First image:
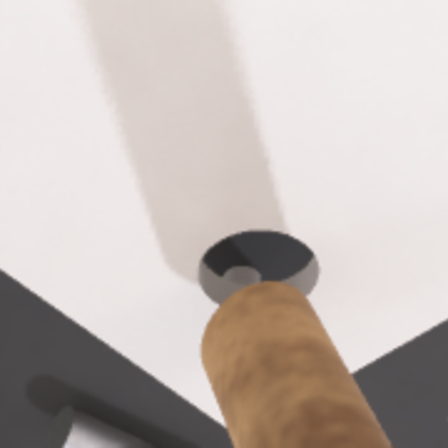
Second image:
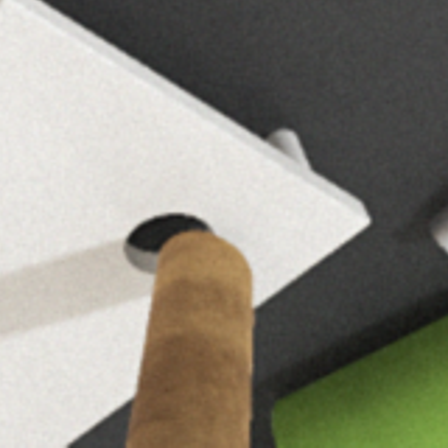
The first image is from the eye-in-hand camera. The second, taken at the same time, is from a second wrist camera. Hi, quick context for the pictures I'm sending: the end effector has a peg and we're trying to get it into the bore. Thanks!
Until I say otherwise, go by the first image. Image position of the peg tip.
(259, 338)
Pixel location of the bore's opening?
(258, 273)
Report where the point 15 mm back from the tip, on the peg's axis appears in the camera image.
(307, 438)
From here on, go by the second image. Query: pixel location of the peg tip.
(204, 273)
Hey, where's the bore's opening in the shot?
(169, 245)
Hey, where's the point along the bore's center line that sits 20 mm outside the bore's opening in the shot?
(204, 385)
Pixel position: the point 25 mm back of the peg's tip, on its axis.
(189, 425)
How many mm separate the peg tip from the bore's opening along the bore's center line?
5.1 mm
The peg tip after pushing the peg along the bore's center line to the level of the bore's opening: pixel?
(195, 241)
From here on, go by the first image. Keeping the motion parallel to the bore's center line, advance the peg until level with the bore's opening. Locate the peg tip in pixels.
(257, 296)
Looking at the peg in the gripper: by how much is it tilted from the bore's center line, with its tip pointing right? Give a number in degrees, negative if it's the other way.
-17
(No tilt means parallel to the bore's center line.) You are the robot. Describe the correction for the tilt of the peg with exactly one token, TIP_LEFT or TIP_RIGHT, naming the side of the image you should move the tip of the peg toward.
TIP_RIGHT
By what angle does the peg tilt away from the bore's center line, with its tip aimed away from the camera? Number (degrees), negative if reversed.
17
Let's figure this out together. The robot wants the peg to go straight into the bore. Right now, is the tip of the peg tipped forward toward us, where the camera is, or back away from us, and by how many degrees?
Back away from us, 17 degrees.
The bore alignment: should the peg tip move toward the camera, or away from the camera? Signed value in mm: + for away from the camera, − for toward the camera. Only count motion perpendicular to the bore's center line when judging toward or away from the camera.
-3.9
